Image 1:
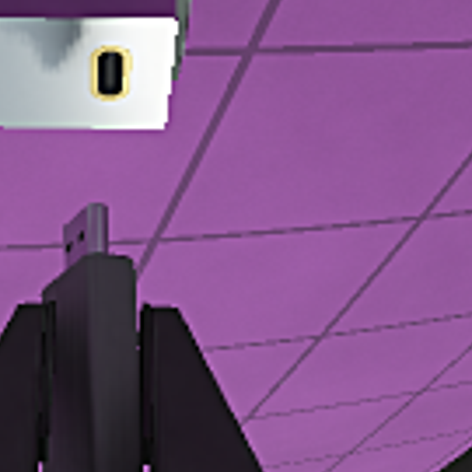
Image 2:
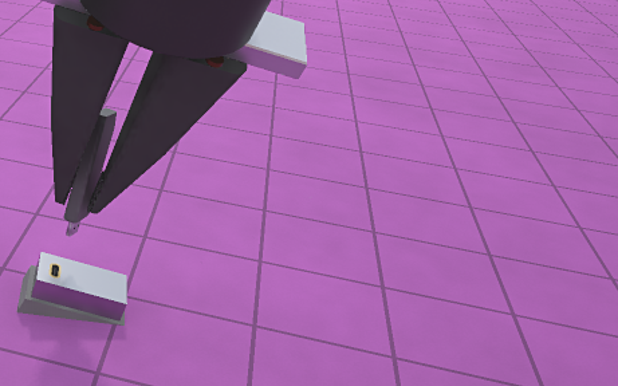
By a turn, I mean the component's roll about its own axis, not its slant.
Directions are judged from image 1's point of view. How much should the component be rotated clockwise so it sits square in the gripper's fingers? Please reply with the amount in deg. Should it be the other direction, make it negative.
-24
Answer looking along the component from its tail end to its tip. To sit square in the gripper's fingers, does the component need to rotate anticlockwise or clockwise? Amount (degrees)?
Anticlockwise, 24°
